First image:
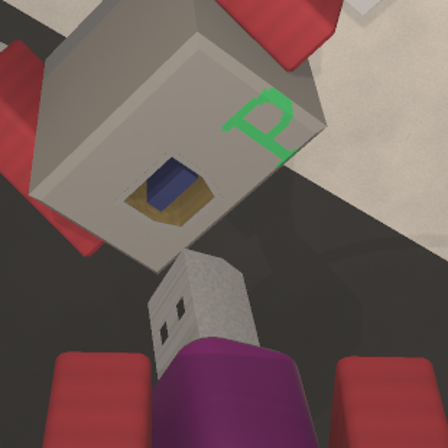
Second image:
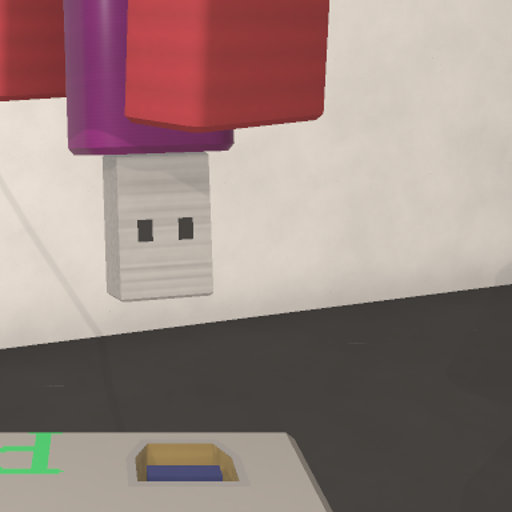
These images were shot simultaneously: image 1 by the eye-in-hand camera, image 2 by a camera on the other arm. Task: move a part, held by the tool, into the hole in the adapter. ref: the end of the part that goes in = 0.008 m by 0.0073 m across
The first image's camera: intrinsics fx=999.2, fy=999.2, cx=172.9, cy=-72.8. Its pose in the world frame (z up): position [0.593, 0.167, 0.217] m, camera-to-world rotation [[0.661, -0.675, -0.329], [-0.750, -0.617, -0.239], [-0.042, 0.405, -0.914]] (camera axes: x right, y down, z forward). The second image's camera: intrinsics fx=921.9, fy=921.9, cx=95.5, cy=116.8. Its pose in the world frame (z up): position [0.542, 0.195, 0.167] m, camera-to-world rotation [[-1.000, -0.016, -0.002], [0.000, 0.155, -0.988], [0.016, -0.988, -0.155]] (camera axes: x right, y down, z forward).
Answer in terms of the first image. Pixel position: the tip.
(197,282)
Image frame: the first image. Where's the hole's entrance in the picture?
(172,195)
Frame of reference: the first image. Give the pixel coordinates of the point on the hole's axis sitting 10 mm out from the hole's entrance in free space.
(176,261)
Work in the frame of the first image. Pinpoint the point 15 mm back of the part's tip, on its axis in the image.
(223,417)
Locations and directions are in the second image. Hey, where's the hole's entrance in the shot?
(184,461)
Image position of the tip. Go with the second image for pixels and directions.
(153,292)
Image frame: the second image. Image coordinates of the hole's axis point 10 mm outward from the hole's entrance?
(184,348)
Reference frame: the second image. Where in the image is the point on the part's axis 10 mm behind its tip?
(150,176)
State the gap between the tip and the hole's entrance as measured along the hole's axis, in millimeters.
14.8 mm
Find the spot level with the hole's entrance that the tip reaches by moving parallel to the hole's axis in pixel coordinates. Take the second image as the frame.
(153,461)
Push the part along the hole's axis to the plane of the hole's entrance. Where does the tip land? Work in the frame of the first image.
(189,182)
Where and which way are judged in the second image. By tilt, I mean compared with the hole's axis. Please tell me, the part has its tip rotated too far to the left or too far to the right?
Too far to the right.
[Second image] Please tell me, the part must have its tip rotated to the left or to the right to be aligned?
To the left.
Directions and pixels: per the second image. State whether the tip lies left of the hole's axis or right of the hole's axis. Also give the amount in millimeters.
left, 2.7 mm
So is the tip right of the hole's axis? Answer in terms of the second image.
no
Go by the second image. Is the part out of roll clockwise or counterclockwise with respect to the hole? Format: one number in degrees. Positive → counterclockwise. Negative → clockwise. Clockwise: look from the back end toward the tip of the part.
15
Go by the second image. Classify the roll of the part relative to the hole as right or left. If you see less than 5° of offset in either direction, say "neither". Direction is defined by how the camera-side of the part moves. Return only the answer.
right
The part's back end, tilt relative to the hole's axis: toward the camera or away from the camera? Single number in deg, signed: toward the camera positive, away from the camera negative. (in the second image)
-5
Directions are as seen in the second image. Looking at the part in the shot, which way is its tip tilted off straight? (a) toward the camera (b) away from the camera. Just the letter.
a
